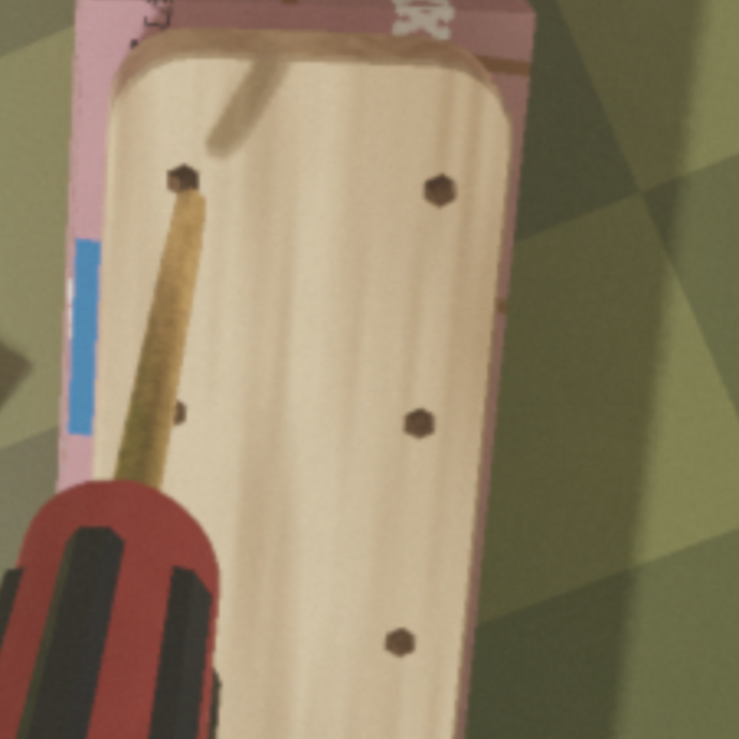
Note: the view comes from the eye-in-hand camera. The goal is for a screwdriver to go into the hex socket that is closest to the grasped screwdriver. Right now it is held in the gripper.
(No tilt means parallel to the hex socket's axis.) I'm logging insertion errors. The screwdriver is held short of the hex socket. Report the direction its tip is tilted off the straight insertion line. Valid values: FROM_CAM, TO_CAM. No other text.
FROM_CAM
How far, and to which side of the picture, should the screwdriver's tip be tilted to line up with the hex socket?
7.3° to the left
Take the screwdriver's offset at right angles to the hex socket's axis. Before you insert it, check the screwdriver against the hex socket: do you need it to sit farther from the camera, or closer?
Closer
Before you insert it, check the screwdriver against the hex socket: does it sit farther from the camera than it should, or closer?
Farther
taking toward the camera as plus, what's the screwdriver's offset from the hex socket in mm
-1.0 mm
